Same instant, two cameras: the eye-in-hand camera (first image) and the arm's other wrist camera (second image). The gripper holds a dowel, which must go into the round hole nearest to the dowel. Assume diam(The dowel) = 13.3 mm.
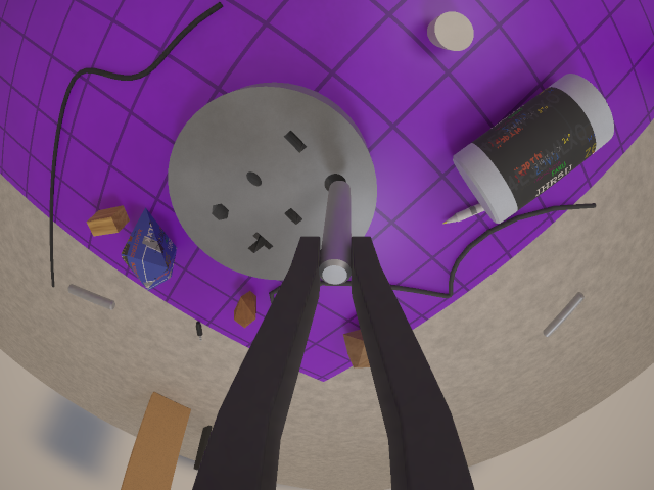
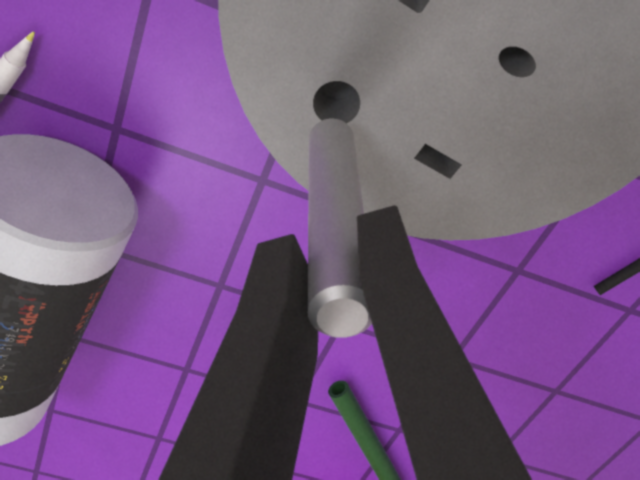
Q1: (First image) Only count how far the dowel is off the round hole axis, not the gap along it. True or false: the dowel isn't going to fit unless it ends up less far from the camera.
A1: False

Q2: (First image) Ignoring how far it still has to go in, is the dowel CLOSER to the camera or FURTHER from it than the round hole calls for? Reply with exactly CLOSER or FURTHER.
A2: CLOSER

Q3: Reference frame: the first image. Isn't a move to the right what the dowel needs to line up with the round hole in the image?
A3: No

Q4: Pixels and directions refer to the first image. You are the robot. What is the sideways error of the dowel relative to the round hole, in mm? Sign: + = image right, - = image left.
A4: +2.8 mm

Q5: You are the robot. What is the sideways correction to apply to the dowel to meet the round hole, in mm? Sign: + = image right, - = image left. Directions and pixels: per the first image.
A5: -2.8 mm

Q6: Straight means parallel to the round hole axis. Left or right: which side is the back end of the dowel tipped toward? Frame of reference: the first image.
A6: Left

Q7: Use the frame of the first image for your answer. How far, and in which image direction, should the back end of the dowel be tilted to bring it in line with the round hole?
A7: 2° to the right
